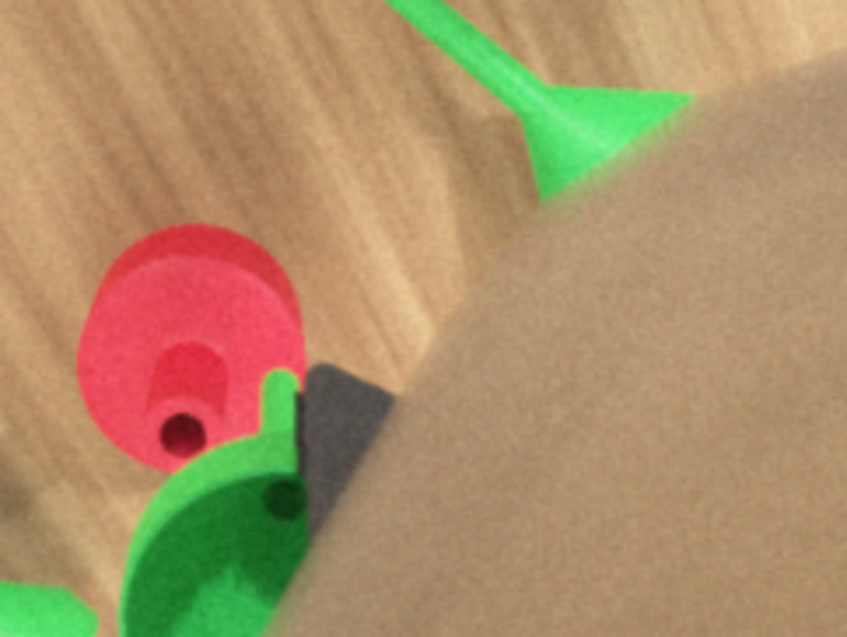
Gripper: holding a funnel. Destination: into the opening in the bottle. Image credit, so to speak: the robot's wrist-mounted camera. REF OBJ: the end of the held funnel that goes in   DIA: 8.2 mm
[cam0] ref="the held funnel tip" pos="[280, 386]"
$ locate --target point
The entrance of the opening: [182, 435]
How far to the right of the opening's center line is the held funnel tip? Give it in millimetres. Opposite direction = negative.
17
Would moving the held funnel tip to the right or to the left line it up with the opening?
Left
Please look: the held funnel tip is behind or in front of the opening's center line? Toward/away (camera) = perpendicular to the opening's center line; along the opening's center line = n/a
In front
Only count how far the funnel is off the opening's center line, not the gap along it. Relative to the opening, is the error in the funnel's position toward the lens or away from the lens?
Toward the lens
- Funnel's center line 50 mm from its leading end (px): [286, 510]
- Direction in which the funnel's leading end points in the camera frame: [0.02, -0.44, 0.90]
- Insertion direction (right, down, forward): [0.02, -0.44, 0.90]
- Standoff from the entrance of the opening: 20 mm
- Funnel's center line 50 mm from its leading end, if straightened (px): [286, 510]
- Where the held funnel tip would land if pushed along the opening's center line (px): [278, 350]
